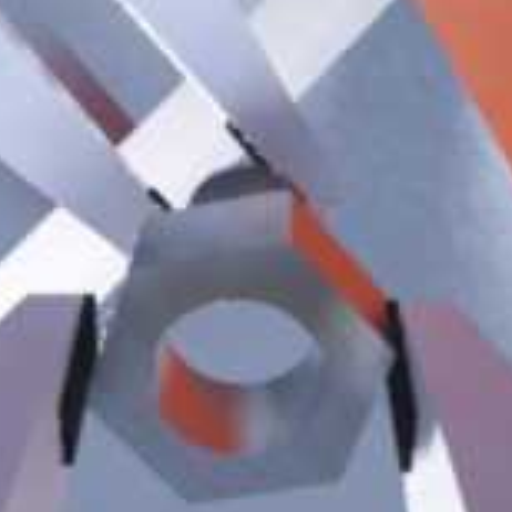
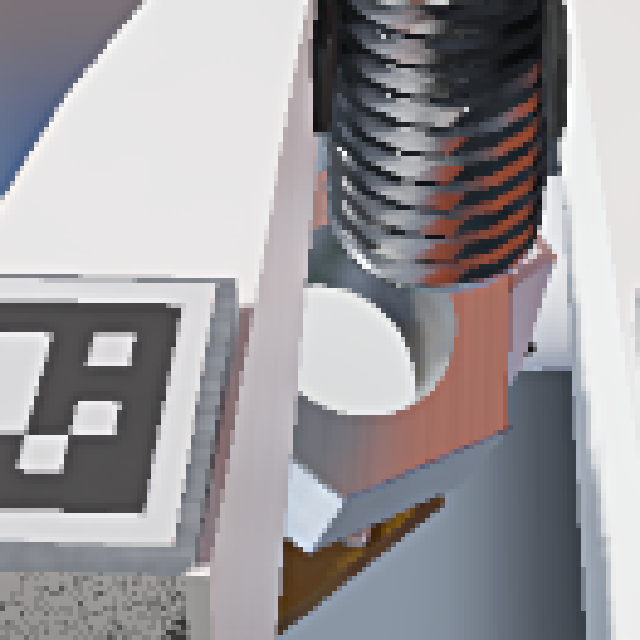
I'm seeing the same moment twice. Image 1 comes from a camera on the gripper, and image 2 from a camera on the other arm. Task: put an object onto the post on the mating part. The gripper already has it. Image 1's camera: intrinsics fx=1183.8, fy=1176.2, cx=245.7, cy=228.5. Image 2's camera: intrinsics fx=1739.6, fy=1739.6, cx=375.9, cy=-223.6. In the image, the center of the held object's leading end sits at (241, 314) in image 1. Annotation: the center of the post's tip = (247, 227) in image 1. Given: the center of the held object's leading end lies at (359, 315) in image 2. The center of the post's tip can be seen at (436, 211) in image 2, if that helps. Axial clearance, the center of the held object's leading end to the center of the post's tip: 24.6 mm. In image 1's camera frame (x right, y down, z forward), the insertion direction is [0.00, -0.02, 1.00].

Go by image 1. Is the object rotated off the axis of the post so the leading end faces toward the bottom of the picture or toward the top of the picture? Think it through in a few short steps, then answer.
Leading end at (241, 314)
10 mm back along its center line: (239, 351)
If it were straight, that would be at (241, 322)
The difference has a component of 28.9 px toward the bottom of the picture
At about 8.21 px/mm, that's 28.9 / 8.21 = 3.5 mm
Its back end leans asin(3.5 / 10) = 20° that way, so its leading end points toward the top of the picture
Final answer: Up
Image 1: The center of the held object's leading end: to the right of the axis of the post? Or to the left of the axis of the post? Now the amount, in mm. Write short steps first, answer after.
Leading end at (241, 314), post at (247, 227)
Gap along the axis ≈ 24.6 mm
Pushed straight on, it lands at (242, 299)
Its miss has a component of 5.4 px left
Scale that way ≈ 6.69 px/mm
Offset = 5.4 / 6.69 = 0.8 mm
Final answer: Left, 0.8 mm
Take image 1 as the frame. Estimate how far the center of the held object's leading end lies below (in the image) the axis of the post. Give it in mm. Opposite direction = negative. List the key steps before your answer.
Leading end at (241, 314), post at (247, 227)
Gap along the axis ≈ 24.6 mm
Pushed straight on, it lands at (242, 299)
Its miss has a component of 71.4 px toward the bottom of the picture
Scale that way ≈ 6.64 px/mm
Offset = 71.4 / 6.64 = 10.8 mm
Final answer: 10.8
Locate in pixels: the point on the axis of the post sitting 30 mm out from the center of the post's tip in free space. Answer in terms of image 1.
(248, 233)
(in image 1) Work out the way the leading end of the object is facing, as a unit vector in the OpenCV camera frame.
[0.03, -0.37, 0.93]
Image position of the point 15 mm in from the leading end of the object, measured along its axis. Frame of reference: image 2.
(328, 369)
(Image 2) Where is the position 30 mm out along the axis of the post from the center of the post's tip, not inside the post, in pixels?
(433, 415)
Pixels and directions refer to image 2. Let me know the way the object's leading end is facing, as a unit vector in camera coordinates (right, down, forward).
[0.23, -0.62, -0.75]
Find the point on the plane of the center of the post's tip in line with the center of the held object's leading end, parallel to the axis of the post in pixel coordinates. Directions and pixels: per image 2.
(355, 146)
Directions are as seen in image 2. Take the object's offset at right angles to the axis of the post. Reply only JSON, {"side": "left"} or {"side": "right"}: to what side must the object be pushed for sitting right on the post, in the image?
{"side": "right"}
